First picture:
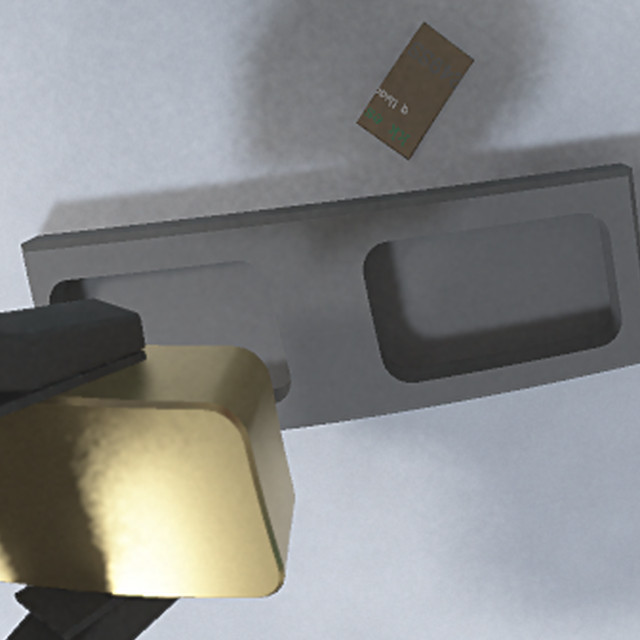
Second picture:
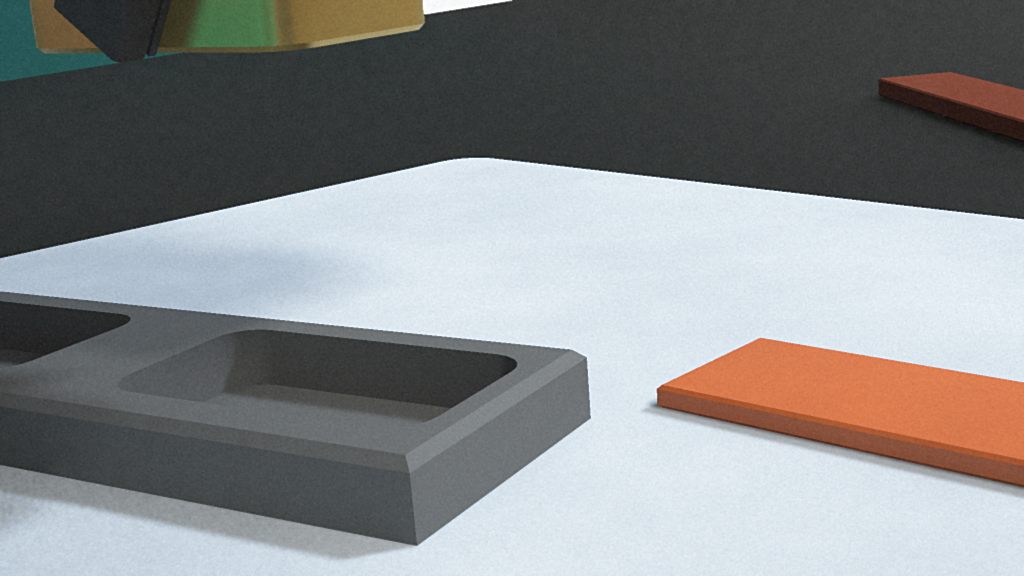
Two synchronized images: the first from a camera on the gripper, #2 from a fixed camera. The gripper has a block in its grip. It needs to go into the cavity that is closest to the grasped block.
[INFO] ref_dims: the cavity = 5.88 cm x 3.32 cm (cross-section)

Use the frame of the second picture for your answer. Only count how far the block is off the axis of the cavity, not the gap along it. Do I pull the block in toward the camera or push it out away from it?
Pull it in toward the camera, 5 mm.

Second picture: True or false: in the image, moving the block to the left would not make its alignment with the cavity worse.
False

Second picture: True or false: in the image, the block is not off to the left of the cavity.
False
